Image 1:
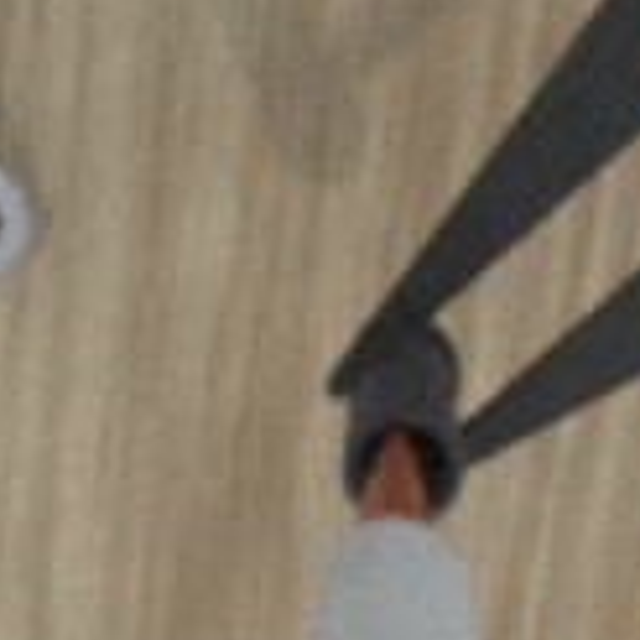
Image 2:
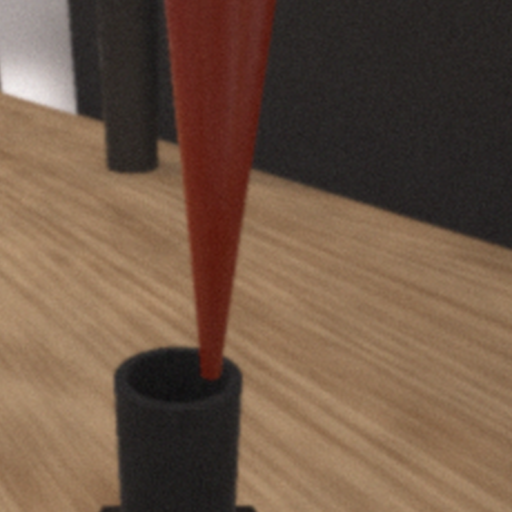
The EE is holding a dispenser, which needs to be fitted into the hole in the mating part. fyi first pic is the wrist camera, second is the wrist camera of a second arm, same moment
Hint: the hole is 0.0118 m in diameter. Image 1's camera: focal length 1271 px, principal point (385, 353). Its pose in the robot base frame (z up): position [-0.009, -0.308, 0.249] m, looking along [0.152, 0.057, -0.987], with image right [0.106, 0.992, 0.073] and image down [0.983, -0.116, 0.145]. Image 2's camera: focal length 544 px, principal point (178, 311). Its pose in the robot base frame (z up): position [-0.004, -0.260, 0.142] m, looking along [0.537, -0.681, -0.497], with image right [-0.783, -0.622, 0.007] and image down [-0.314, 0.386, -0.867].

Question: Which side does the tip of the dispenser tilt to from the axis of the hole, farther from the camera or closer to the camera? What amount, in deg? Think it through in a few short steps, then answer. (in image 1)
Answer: If it were straight, the dispenser would be seen about 17° from end-on
It's seen about 18° from end-on
Its rear end leans 18 - 17 = 1° farther from the camera, so its tip points closer to the camera
So: 1° closer

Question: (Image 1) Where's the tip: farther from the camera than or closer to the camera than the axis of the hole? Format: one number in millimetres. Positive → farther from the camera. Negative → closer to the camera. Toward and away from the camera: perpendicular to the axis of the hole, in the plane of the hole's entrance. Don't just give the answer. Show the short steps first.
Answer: Image 1: tip at (397, 438), hole at (402, 470)
Image 2: tip at (210, 374), hole at (178, 374)
Let g be the gap along the axis, d the offset away from image 1's camera, and s the offset to the right in image 1
s ≈ -0.6 mm
In image 1 it looks -3.7 mm out along the axis: 0.32 g + 0.95 d + 0.01 s = -3.7
In image 2 it looks 0.0 mm out along the axis: 0.87 g + 0.34 d - 0.35 s = 0.0
Solving: g = 1.5 mm, d = -4.4 mm
So: -4.4
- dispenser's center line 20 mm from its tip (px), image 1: (394, 501)
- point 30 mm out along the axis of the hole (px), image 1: (403, 574)
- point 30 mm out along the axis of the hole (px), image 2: (178, 90)
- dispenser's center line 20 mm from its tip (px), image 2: (215, 187)
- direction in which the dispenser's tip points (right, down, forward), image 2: [0.00, 0.93, 0.37]
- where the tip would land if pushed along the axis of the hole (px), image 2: (210, 386)
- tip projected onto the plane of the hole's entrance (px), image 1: (397, 434)
